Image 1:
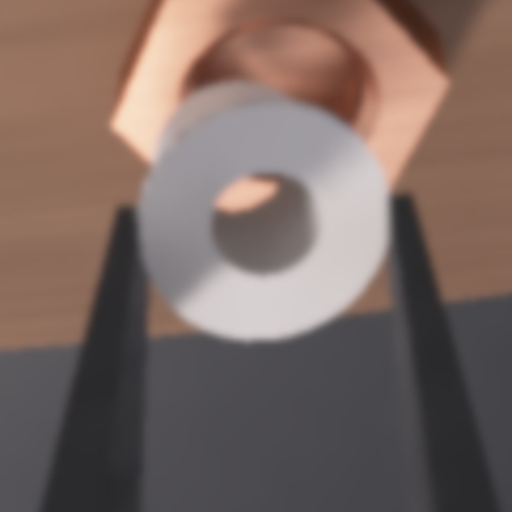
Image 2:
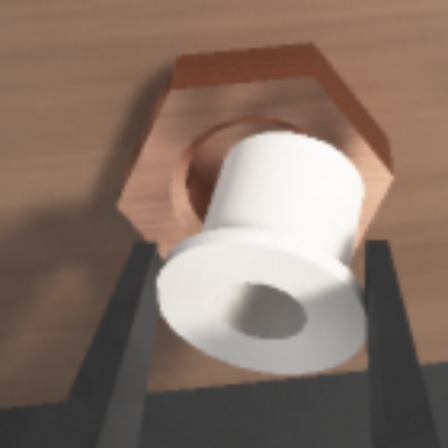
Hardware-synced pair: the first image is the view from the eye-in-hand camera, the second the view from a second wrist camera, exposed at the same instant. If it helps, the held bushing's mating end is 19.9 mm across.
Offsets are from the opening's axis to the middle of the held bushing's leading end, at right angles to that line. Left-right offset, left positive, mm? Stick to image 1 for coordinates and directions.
5.2 mm
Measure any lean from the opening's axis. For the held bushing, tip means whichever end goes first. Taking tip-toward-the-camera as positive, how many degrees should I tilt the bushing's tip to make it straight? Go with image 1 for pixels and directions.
19 degrees
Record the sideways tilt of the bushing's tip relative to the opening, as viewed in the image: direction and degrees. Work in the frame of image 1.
Left, 10°
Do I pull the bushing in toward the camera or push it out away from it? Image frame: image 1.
Pull it in toward the camera, 4.8 mm.
